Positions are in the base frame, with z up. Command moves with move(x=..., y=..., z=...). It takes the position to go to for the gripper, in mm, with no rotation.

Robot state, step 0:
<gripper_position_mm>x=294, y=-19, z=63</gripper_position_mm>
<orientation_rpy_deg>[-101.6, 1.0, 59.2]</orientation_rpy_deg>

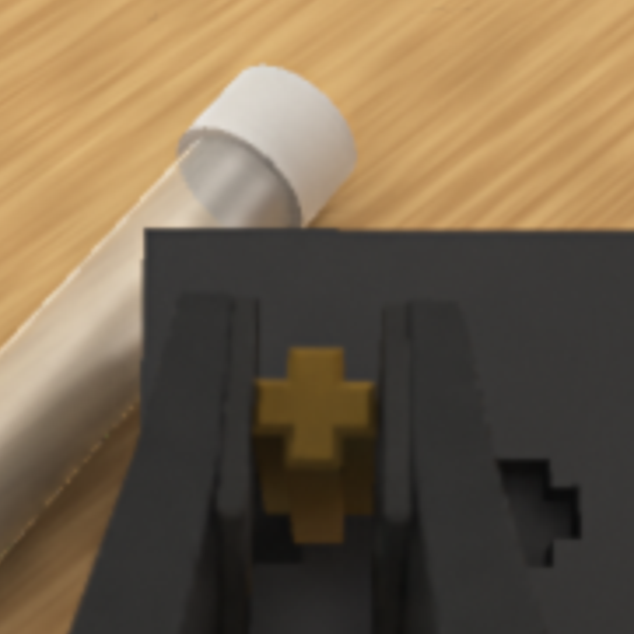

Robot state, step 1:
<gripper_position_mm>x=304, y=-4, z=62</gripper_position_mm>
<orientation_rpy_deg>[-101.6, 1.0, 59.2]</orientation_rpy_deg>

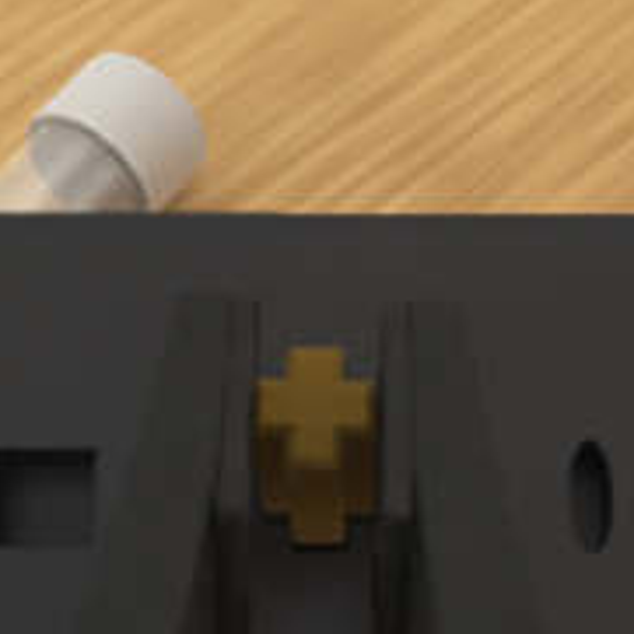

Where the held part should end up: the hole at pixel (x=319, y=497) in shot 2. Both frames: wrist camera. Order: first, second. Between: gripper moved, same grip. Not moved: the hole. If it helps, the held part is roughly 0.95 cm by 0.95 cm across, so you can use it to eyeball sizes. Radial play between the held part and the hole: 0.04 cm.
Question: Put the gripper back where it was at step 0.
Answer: move(x=294, y=-19, z=63)
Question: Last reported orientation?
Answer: [-101.6, 1.0, 59.2]
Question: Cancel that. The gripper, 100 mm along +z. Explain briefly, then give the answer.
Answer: Now at x=304, y=-4, z=62
Move by x=0, y=0, z=100
x: 304 + 0 = 304
y: -4 + 0 = -4
z: 62 + 100 = 162
So: move(x=304, y=-4, z=162)
